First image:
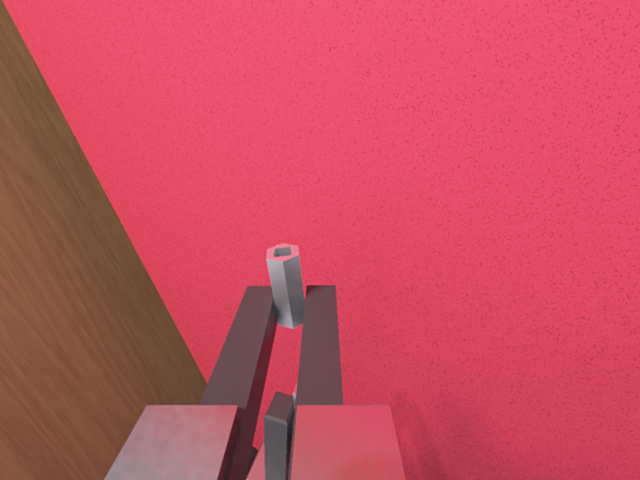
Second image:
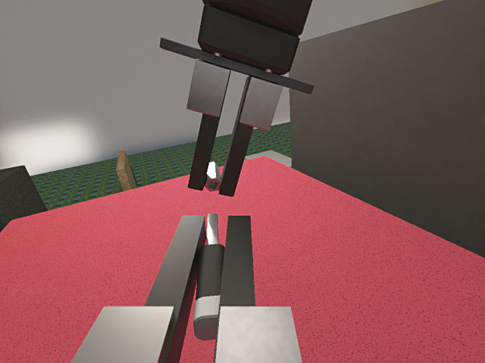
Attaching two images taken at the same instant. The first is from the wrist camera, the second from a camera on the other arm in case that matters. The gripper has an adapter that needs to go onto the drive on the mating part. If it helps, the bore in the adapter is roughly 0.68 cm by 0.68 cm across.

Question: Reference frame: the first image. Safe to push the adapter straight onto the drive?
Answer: No. Tilt the adapter's back end 2 degrees to the right and 2 degrees away from the viewer, pivoting on its leading end. Roll it 23 degrees clockwise, as seen from its back end. Shift the adapter 0.5 mm to the right and 1.3 mm away from the viewer. Then slide it straight on.
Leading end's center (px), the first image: [292, 317]
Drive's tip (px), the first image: [300, 389]
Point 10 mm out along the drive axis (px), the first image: [299, 374]
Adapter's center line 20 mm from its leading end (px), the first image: [286, 279]
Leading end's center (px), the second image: [212, 185]
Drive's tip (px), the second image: [212, 218]
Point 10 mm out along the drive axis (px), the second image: [212, 209]
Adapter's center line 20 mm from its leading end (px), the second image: [212, 174]
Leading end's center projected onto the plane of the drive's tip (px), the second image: [212, 216]
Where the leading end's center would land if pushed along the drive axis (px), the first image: [299, 391]
